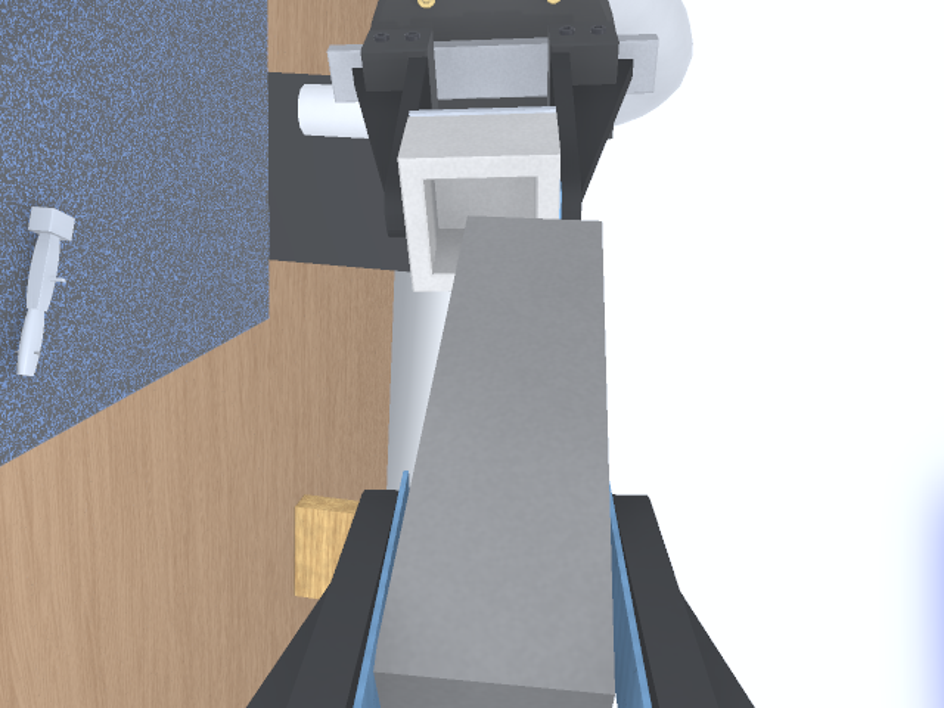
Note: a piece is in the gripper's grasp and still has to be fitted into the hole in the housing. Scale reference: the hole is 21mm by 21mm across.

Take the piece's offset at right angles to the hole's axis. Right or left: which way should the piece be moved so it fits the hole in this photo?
left

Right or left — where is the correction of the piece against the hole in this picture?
Left

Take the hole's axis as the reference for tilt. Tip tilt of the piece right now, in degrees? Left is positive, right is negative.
-4°

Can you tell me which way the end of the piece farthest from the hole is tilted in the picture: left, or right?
Left

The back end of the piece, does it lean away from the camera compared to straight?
Yes

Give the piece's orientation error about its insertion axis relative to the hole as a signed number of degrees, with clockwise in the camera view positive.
2°

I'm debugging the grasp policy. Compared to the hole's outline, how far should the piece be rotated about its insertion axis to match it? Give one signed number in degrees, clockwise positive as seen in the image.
-2°

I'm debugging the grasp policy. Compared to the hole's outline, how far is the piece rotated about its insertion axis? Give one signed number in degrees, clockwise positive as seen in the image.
2°

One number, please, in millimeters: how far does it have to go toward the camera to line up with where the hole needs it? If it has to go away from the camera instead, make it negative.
-10 mm

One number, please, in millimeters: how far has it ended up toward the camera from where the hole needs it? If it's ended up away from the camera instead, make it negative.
+10 mm
